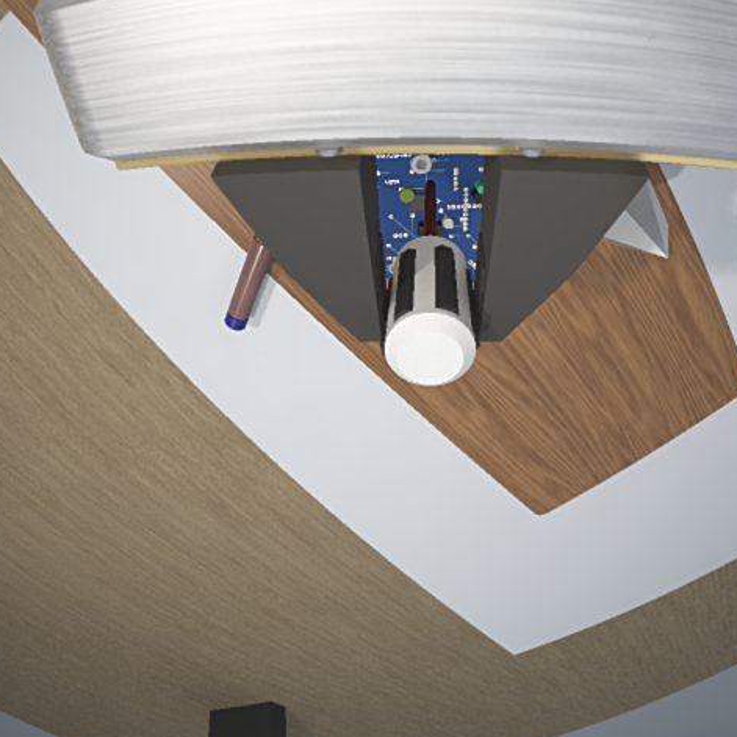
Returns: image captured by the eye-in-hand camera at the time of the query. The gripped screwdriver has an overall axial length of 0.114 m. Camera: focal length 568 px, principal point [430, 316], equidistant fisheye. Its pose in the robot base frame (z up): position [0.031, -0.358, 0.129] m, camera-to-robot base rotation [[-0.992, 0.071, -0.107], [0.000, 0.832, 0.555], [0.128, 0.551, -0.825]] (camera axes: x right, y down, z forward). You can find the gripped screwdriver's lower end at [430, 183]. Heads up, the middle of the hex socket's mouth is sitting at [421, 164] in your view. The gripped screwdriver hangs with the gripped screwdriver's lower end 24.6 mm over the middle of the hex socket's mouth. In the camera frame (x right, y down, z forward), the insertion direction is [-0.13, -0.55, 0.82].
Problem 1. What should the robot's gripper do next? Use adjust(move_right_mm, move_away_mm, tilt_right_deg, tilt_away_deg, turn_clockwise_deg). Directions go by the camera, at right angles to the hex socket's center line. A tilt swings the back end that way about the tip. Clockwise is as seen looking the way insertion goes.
adjust(-0.6, -0.3, 7, 3, 0)
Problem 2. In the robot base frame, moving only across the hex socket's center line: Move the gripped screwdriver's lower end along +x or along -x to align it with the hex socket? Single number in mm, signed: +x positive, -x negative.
0.6
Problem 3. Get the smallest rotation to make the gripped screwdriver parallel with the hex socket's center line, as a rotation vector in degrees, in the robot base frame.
[0, -7, 0]
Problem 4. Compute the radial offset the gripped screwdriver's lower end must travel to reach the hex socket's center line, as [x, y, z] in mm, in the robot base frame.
[0.6, -0.1, 0.0]
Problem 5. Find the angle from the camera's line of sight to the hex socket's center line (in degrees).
19.5°
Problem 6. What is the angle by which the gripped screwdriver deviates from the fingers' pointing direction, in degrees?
74.5°
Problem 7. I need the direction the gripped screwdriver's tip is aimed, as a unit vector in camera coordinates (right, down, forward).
[0.00, -0.55, 0.83]
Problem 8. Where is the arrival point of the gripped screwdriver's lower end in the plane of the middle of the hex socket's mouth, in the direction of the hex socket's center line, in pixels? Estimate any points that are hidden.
[423, 164]
